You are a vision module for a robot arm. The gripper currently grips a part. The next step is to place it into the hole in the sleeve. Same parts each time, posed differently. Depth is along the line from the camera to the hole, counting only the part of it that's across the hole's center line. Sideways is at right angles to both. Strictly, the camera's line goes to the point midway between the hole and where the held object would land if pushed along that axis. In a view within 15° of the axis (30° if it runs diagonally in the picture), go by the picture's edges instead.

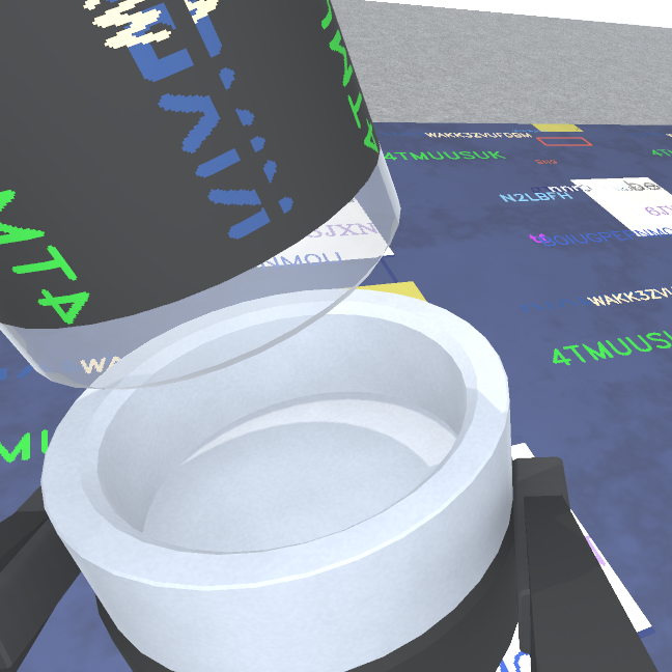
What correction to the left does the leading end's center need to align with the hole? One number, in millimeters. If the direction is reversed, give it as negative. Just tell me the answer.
-3.5
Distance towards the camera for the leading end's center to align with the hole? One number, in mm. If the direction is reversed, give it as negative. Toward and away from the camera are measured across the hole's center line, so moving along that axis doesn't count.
1.9
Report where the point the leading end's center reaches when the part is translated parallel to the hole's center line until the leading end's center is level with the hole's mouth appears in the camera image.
(265, 399)

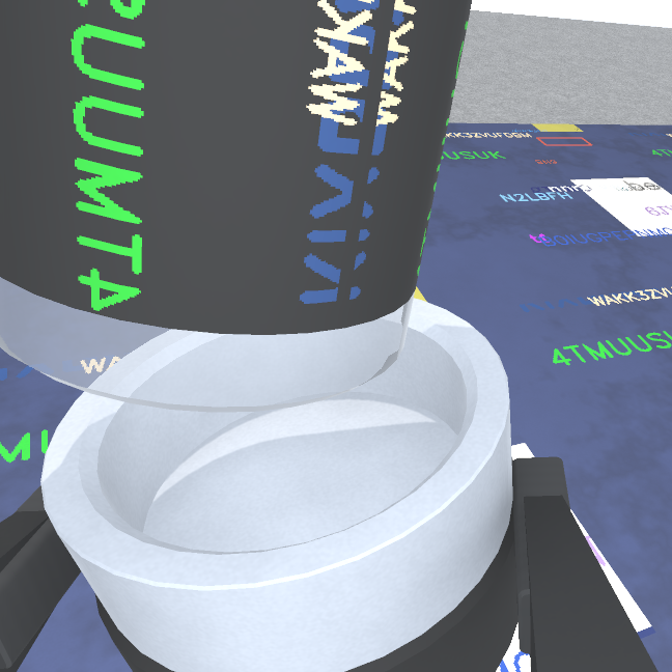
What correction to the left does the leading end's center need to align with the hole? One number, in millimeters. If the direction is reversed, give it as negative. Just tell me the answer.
-7.0
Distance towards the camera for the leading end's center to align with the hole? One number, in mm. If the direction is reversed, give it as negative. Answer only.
-2.9
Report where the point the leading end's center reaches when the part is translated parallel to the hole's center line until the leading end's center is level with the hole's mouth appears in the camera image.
(248, 422)

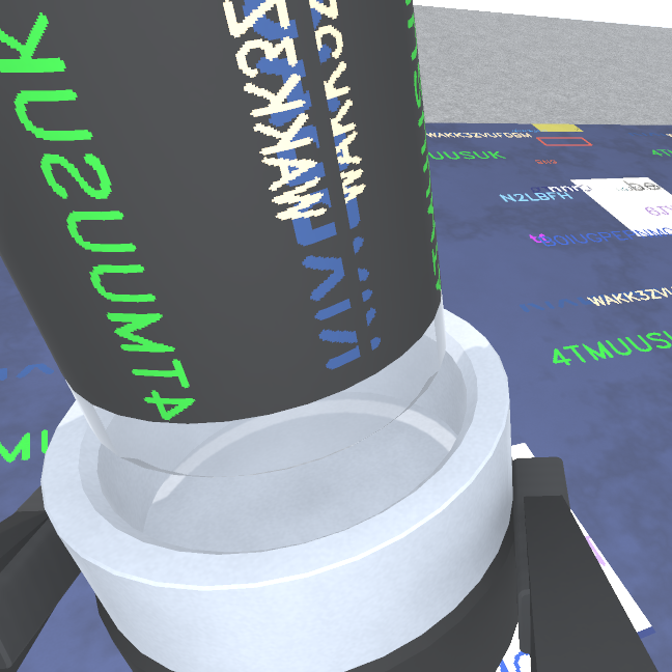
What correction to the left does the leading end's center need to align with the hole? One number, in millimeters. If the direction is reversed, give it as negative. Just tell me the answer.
0.0
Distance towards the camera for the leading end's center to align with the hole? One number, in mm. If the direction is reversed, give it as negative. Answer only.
0.0
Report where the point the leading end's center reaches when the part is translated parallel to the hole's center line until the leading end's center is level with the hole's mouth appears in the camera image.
(287, 400)

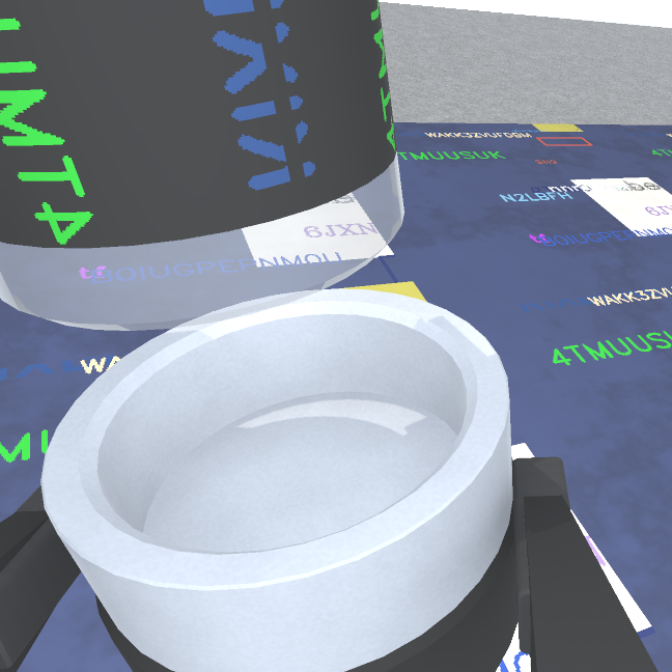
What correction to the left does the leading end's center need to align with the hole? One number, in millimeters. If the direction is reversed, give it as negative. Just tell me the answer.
-3.5
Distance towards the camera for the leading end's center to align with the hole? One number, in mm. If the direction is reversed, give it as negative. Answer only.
3.5
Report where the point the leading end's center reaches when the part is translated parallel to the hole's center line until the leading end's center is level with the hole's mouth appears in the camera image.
(263, 394)

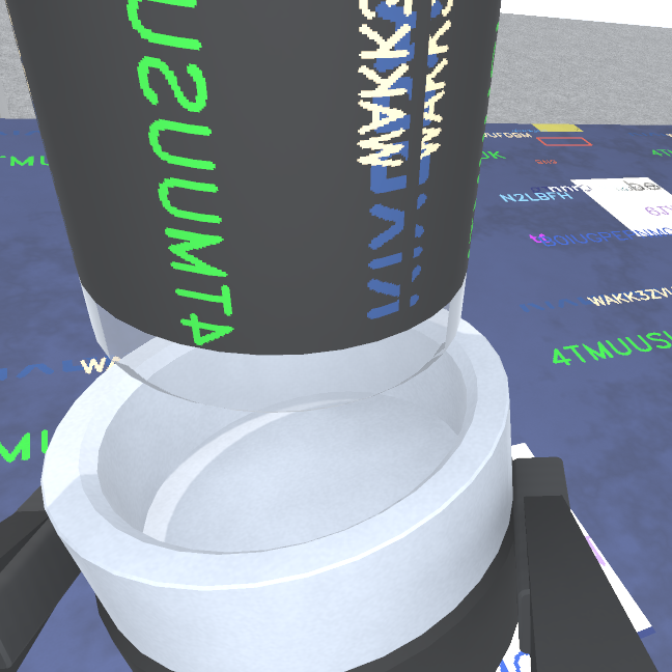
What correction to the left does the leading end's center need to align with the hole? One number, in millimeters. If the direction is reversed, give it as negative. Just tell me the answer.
4.2
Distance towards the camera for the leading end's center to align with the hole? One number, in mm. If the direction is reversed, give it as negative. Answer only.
3.8
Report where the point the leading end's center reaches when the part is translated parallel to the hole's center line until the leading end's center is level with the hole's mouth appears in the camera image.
(308, 381)

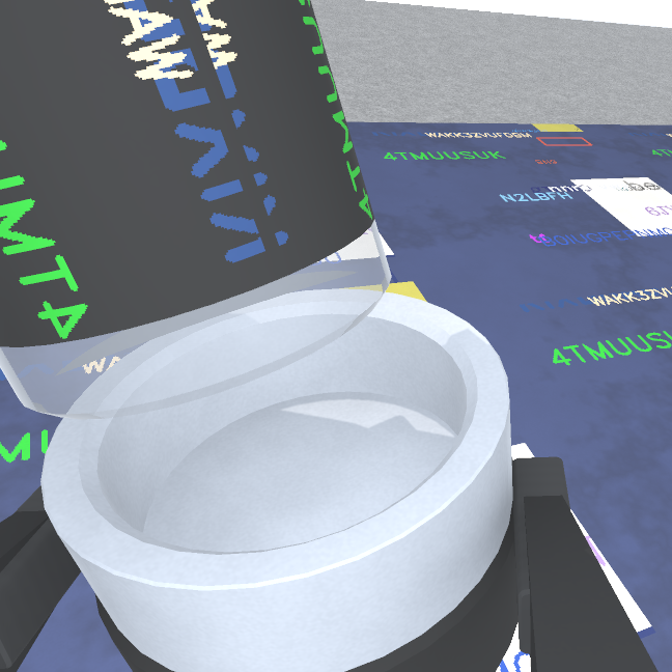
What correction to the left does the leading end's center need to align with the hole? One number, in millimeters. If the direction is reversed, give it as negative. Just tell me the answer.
-6.7
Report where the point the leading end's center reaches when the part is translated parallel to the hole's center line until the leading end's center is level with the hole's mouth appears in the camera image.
(245, 405)

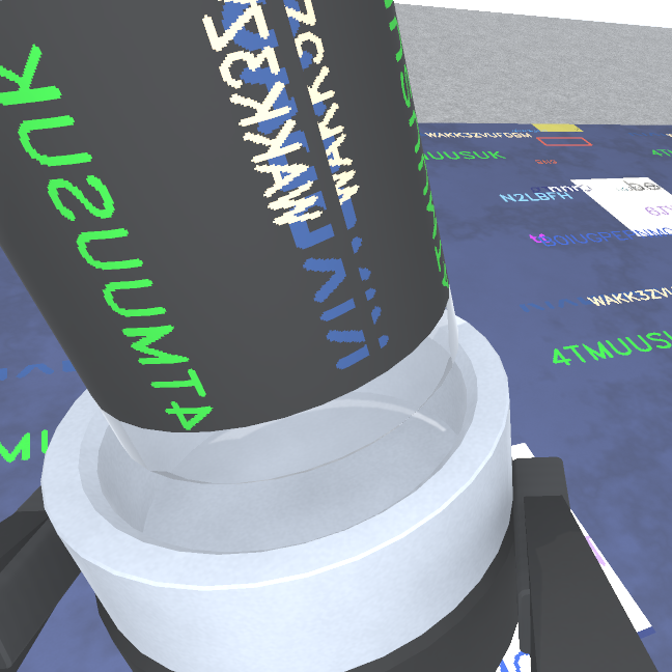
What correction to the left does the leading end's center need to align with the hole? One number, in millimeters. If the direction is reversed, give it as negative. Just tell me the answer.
2.7
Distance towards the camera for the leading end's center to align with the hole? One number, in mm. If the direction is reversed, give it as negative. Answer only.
0.4
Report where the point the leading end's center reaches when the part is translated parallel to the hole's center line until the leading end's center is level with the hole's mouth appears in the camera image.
(302, 394)
